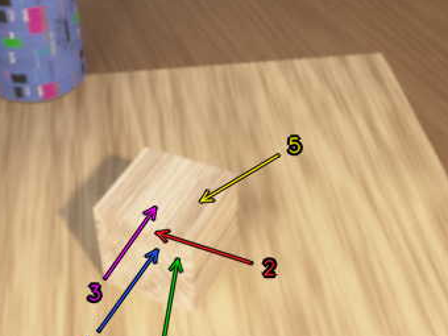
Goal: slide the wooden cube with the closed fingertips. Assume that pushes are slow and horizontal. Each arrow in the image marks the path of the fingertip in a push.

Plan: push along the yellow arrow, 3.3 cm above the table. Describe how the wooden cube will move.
It slides along with almost no turn.
